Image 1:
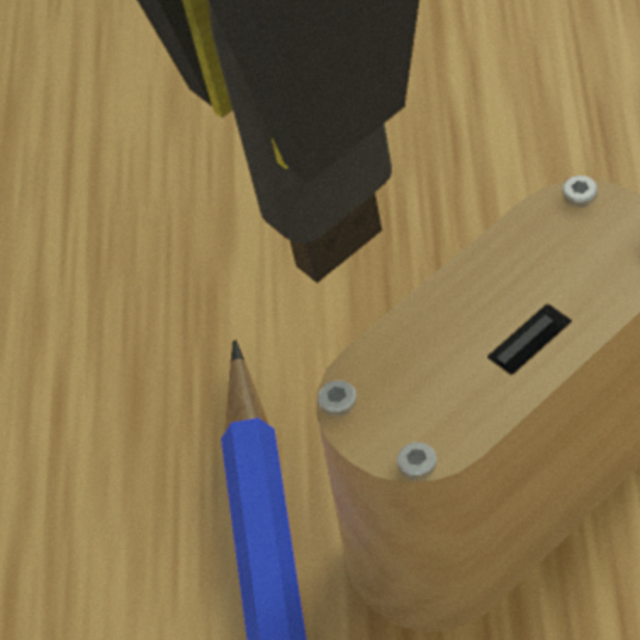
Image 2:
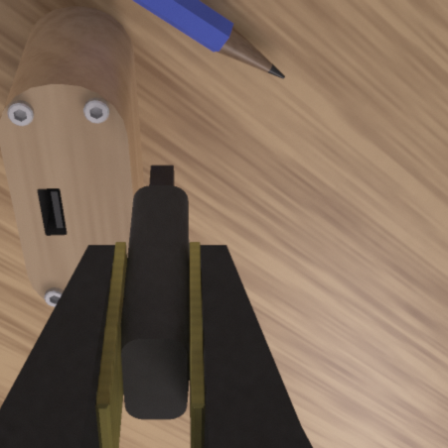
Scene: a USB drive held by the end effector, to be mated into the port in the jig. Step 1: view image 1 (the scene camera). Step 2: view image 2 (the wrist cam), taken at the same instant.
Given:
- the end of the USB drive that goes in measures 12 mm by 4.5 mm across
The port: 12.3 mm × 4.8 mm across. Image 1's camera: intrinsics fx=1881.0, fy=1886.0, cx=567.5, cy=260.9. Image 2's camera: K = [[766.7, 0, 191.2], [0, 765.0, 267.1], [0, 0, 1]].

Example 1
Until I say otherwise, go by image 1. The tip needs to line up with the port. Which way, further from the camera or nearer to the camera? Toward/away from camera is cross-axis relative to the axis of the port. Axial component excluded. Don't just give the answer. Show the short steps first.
Image 1: tip at (339, 248), port at (529, 338)
Image 2: tip at (162, 191), port at (52, 212)
Let g be the gap along the axis, d the offset away from image 1's camera, and s the offset to the right in image 1
s ≈ -24.0 mm
In image 1 it looks 13.0 mm out along the axis: 0.6 g + 0.8 d + 0.06 s = 13.0
In image 2 it looks 20.0 mm across the axis (right is positive): 0.91 d - 0.41 s = 20.0
Solving: g = 9.2 mm, d = 11.2 mm
=> Nearer
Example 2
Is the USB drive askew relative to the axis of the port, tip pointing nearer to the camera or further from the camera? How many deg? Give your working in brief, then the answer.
Tip at (339, 248)
10 mm back along its center line: (329, 202)
If it were straight, that would be at (331, 199)
The difference has a component of 2.7 px nearer to the camera
At about 5.82 px/mm, that's 2.7 / 5.82 = 0.5 mm
Its back end leans asin(0.5 / 10) = 3° that way, so its tip points further from the camera
=> 3° further
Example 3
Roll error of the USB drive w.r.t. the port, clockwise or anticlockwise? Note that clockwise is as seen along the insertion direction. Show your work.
Across its tip, its midline runs from (306, 275) to (372, 222)
Matched to the port, that would run from (306, 276) to (371, 221)
So it's rolled about 2° clockwise
=> Clockwise
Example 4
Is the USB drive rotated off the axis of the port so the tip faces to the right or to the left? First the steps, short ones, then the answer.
Tip at (339, 248)
10 mm back along its center line: (329, 202)
If it were straight, that would be at (331, 199)
The difference has a component of 2.4 px to the left
At about 7.79 px/mm, that's 2.4 / 7.79 = 0.3 mm
Its back end leans asin(0.3 / 10) = 2° that way, so its tip points to the right
=> Right
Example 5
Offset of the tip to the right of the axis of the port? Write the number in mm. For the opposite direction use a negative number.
-24.0
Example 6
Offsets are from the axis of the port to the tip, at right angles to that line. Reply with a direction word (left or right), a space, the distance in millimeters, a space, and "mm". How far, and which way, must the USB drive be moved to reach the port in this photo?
right 24.0 mm
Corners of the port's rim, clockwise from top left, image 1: (485, 357), (547, 302), (573, 320), (511, 376)
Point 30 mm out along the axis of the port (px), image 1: (523, 190)
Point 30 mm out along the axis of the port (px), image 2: (33, 307)
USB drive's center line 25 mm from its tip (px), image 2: (159, 267)
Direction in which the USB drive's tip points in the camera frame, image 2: [-0.01, -0.60, 0.80]
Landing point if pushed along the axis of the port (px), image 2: (162, 165)
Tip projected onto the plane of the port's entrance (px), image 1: (346, 292)
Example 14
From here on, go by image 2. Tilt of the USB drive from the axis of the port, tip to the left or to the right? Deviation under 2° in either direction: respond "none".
none
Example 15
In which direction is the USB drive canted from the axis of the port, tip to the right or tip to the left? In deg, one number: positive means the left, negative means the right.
-1
